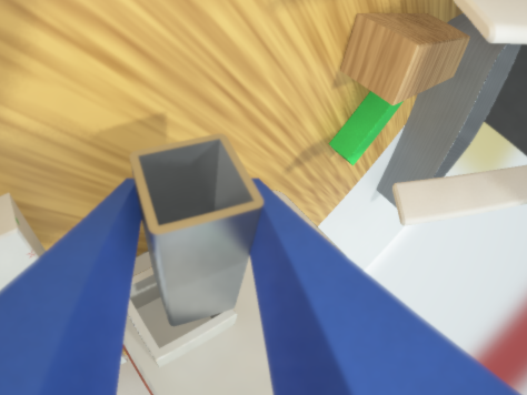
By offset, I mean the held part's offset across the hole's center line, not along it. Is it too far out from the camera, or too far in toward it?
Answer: Too far out from the camera, 3 mm.
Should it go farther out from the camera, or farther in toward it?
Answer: Farther in toward the camera, 3 mm.
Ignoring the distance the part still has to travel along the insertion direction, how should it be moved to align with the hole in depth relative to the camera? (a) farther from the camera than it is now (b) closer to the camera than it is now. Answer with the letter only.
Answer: b
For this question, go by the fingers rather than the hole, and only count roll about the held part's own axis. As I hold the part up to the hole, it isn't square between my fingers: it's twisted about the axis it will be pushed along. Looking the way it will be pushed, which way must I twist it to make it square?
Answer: Clockwise
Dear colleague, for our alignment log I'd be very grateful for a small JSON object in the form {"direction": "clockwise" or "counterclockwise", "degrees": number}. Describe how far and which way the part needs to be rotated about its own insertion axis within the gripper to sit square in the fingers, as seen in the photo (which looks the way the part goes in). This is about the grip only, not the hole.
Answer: {"direction": "clockwise", "degrees": 17}
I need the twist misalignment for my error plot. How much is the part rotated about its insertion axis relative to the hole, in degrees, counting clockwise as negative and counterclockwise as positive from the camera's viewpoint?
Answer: -14°
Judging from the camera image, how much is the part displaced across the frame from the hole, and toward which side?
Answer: 6 mm toward the right
